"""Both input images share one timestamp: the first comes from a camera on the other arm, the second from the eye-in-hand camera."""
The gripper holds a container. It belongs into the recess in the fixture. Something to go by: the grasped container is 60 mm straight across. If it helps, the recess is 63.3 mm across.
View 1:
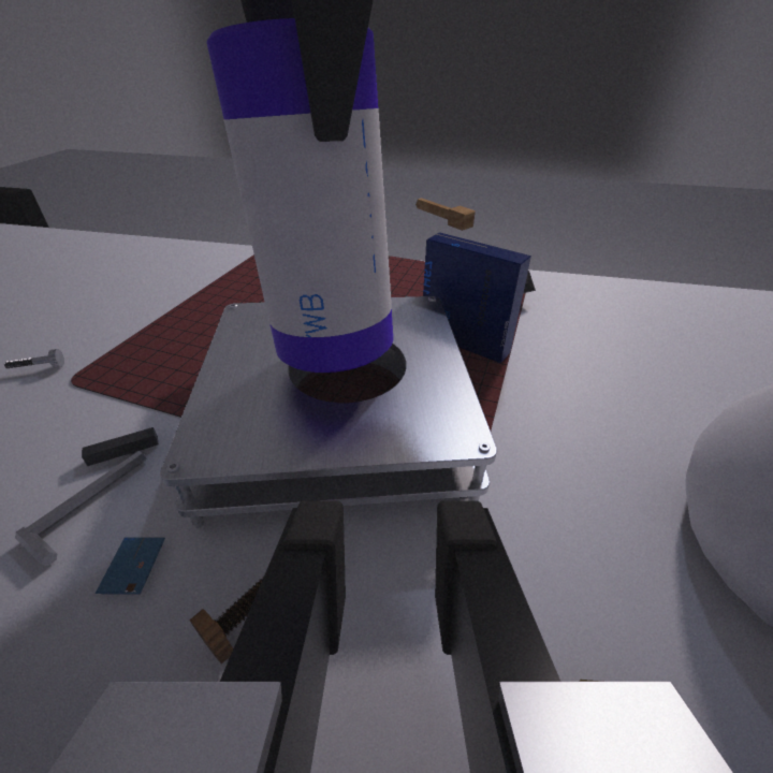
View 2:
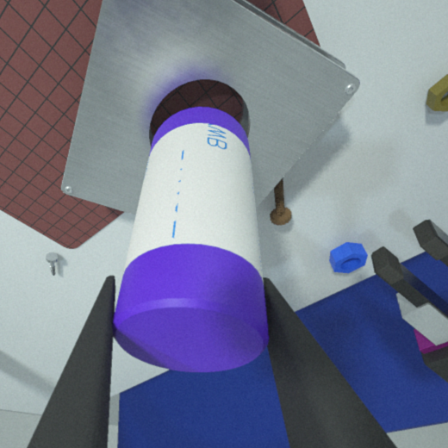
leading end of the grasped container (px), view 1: (335, 344)
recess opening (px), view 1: (347, 363)
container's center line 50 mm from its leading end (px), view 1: (321, 246)
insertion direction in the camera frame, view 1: [-0.01, 0.78, 0.62]
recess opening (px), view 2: (199, 134)
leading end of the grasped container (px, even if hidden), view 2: (199, 155)
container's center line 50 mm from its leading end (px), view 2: (195, 210)
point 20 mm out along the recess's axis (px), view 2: (202, 152)
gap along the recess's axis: 13.7 mm
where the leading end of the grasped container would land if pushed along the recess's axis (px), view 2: (197, 143)
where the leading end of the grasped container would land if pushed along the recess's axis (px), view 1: (337, 366)
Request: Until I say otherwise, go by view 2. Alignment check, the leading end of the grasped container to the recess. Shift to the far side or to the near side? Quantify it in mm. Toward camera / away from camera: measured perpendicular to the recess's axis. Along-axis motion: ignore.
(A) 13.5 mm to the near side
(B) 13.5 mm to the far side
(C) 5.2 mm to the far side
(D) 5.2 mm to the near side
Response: D
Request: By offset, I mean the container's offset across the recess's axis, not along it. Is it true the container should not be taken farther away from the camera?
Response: Yes
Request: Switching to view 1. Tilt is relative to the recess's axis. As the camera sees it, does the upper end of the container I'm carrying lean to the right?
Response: No
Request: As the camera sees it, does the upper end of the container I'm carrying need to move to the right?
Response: Yes
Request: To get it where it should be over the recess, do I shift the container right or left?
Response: right
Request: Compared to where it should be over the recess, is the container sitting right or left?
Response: left
